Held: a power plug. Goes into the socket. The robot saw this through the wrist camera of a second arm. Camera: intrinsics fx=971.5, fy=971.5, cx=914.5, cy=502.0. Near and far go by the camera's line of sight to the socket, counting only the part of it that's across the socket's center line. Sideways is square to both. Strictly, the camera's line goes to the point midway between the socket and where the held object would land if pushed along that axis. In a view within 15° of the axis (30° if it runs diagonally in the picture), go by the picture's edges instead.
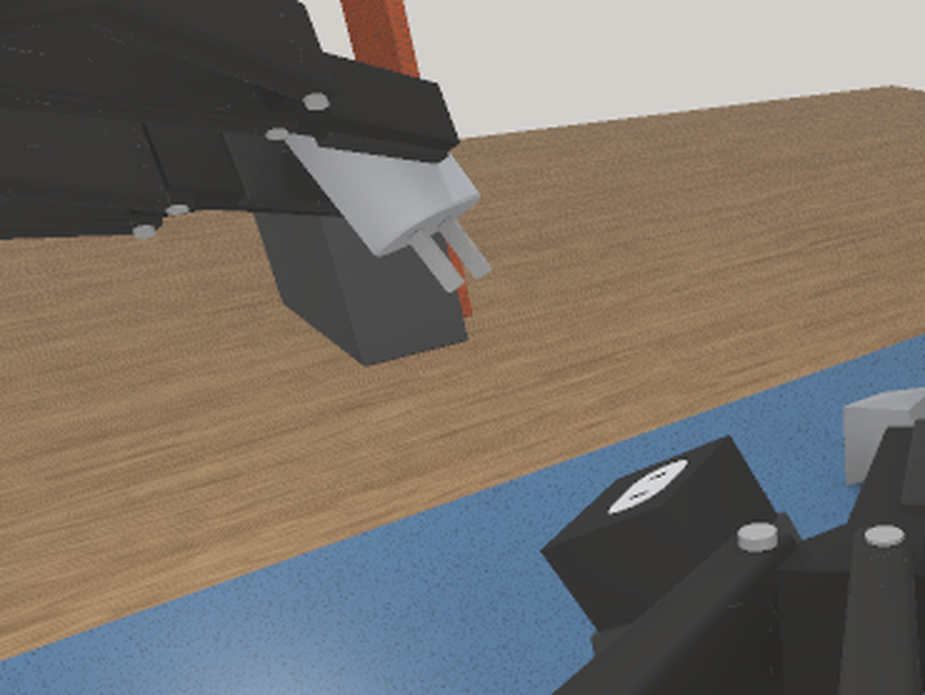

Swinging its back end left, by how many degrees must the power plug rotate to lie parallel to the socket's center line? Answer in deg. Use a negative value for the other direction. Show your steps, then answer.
Tip at [471, 281]
30 mm back along its center line: [400, 187]
If it were straight, that would be at [406, 184]
The difference has a component of 7.0 px left
At about 3.73 px/mm, that's 7.0 / 3.73 = 1.9 mm
Its back end leans asin(1.9 / 30) = 4° that way, so its tip points right
Answer: -4

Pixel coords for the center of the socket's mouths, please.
[648, 485]

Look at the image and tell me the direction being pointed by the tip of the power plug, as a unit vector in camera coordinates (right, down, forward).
[0.51, 0.80, 0.33]

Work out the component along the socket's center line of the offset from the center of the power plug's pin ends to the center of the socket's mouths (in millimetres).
79.0 mm

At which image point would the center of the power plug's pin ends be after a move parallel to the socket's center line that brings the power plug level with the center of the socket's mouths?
[620, 505]
